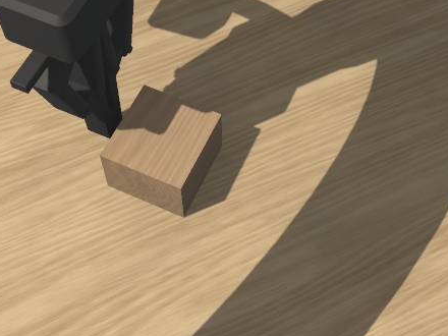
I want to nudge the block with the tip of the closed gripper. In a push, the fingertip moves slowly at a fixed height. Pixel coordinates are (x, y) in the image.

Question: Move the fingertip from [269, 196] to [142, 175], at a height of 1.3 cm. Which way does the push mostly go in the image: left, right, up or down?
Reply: left

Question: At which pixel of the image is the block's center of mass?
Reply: [163, 150]

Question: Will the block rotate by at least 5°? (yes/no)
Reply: yes
